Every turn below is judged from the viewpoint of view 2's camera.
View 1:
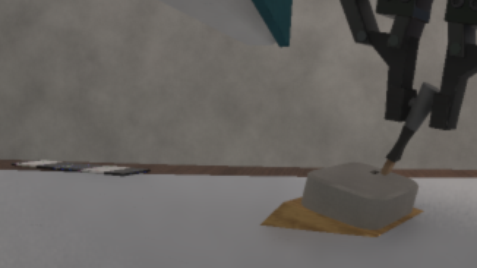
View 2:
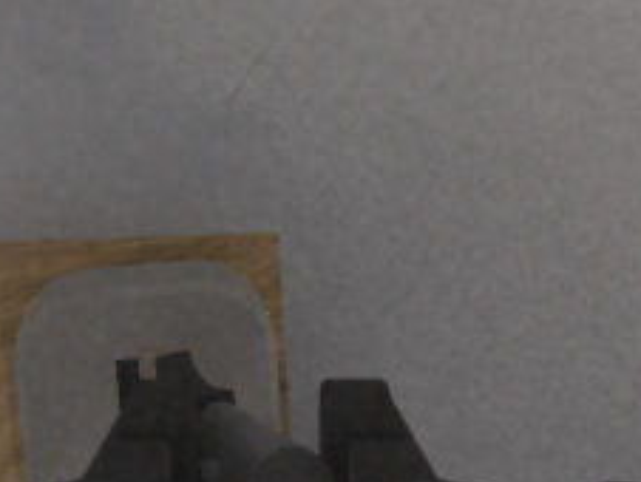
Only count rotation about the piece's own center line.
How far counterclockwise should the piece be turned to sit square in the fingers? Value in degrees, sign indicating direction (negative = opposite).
-7
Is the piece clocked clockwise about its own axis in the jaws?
no
